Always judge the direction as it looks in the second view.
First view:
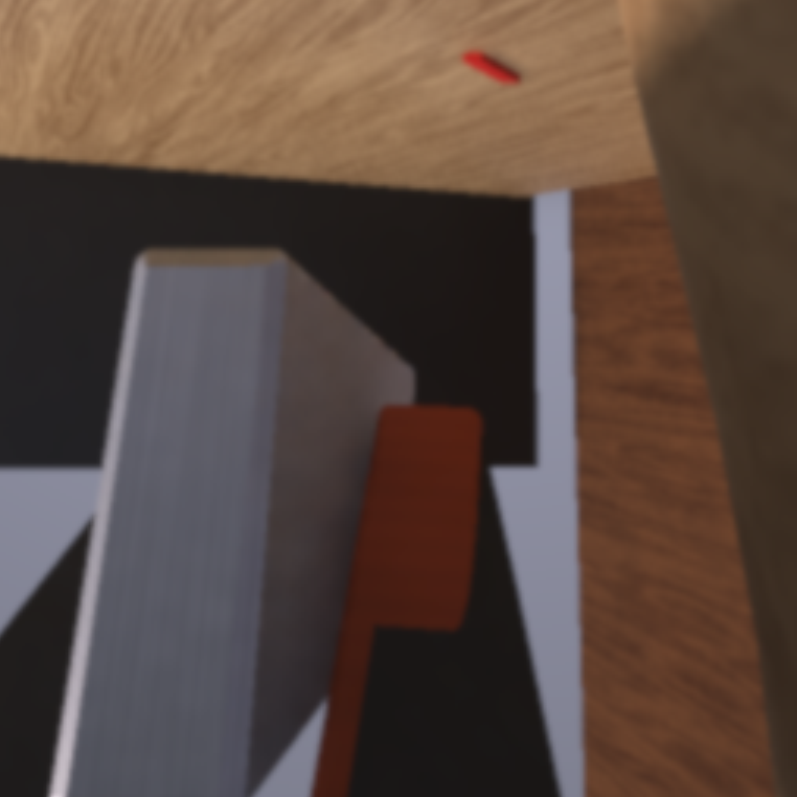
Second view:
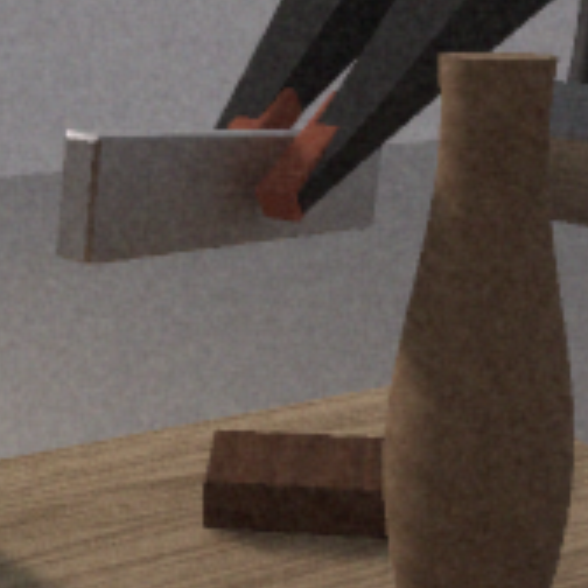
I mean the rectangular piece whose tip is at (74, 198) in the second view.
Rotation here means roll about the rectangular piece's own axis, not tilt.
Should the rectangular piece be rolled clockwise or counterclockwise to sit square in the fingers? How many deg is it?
Counterclockwise, 2°
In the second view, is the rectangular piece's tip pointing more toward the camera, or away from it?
Toward
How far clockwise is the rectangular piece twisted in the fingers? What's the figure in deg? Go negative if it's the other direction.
2
